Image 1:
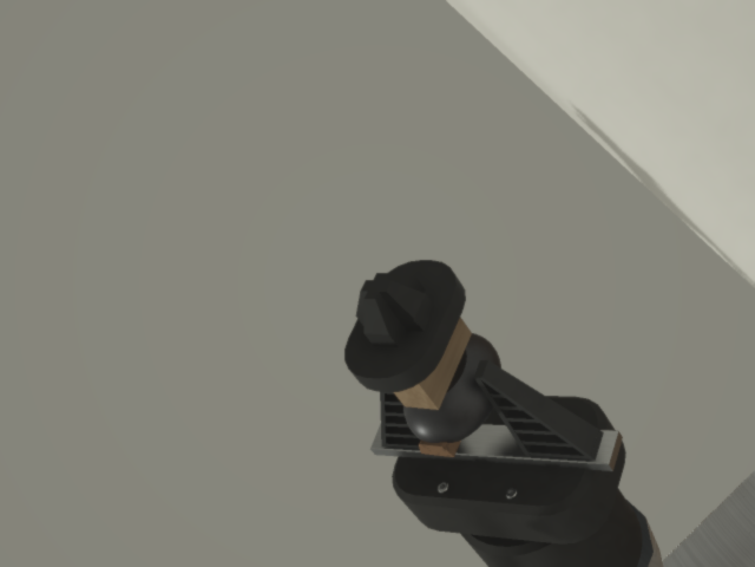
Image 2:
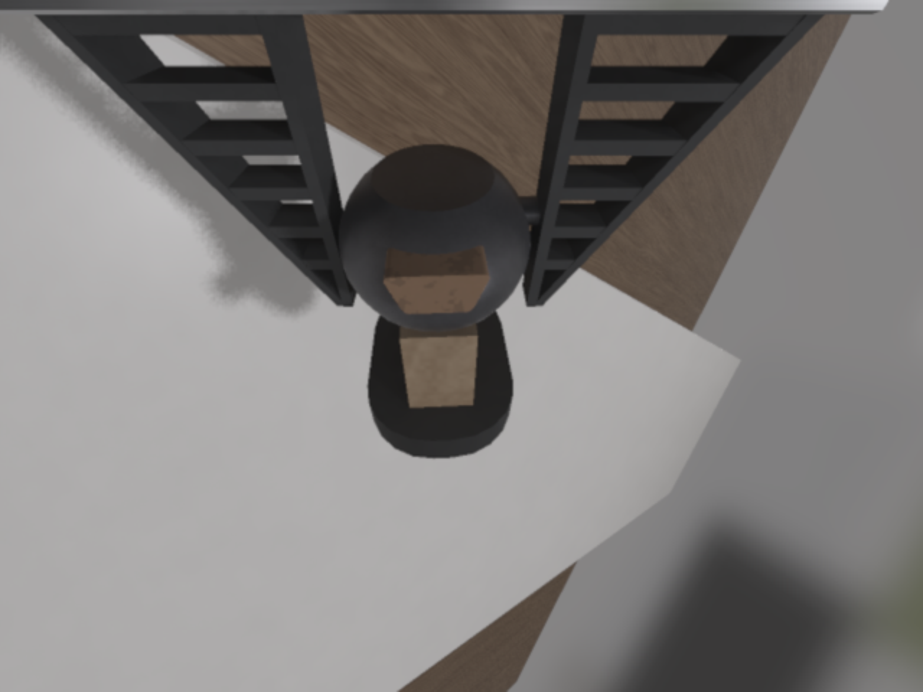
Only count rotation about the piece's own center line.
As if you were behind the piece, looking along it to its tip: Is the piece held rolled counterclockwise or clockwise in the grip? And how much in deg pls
counterclockwise, 3 degrees

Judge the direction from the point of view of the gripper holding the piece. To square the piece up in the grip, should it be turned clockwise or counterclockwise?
clockwise

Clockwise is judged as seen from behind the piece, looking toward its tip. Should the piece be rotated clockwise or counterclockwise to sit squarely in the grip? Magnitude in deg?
clockwise, 3 degrees

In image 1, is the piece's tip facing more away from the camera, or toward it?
toward
